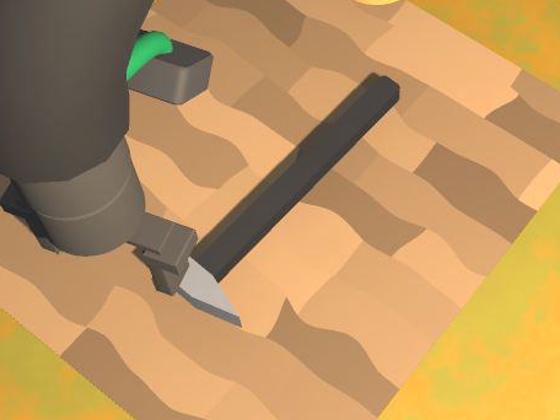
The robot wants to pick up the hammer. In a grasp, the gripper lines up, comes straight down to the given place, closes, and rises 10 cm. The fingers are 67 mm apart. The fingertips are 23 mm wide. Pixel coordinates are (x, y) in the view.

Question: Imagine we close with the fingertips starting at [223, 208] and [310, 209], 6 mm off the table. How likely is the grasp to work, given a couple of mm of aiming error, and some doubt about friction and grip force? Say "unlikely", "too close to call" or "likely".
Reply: likely
